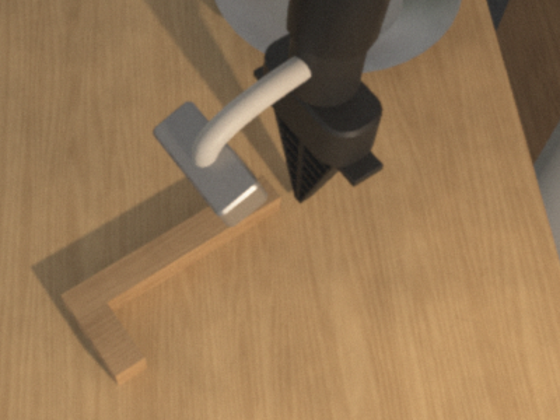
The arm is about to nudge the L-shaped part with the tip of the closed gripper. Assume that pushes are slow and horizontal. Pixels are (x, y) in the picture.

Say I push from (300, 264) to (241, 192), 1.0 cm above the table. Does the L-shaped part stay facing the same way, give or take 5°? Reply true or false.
false
